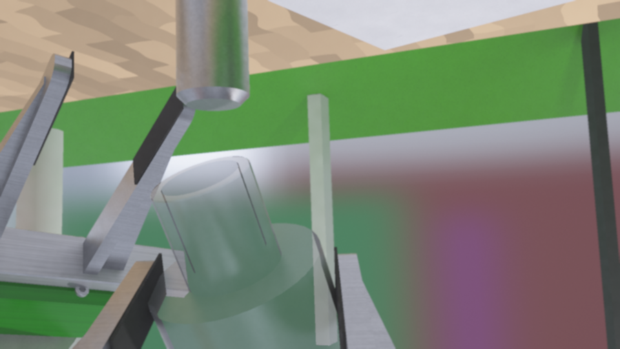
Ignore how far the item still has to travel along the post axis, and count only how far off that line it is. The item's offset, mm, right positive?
-3.0 mm

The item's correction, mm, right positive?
3.0 mm

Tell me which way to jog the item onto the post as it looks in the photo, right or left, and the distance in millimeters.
Right, 3.0 millimeters

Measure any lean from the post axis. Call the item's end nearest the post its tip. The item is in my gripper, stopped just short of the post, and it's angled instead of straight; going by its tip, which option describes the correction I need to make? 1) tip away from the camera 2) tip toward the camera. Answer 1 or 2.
1

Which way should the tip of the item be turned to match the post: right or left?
Right

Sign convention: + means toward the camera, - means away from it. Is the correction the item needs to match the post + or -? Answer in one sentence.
The correction is -.
